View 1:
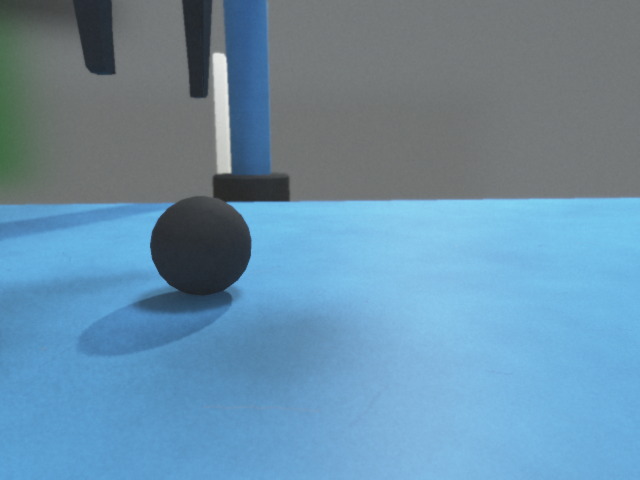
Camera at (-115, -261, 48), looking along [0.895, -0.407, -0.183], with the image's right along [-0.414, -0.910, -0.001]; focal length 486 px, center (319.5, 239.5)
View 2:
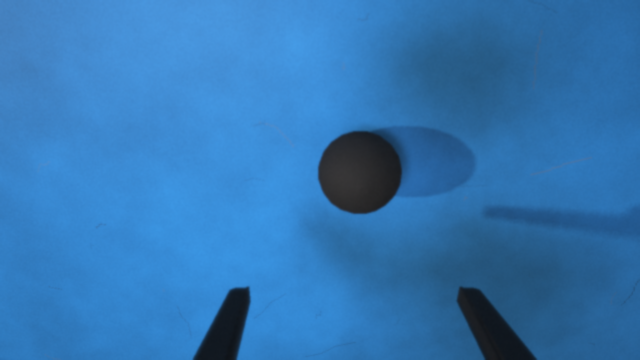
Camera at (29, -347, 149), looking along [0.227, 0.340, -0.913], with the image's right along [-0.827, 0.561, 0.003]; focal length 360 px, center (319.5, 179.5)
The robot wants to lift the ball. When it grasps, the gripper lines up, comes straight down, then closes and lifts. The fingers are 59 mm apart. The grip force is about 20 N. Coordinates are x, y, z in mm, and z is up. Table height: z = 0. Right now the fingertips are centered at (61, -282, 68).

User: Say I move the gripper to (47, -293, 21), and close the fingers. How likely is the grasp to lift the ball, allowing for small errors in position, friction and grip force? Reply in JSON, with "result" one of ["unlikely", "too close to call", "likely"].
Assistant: {"result": "too close to call"}

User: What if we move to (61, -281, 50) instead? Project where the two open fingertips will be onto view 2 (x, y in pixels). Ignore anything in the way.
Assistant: (261, 256) and (439, 256)

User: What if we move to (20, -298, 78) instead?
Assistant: (342, 194) and (611, 194)

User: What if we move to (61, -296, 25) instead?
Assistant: (247, 190) and (402, 190)

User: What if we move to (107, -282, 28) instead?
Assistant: (179, 275) and (321, 275)

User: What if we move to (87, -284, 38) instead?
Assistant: (207, 265) and (363, 264)

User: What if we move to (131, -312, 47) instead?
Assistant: (53, 285) and (220, 284)
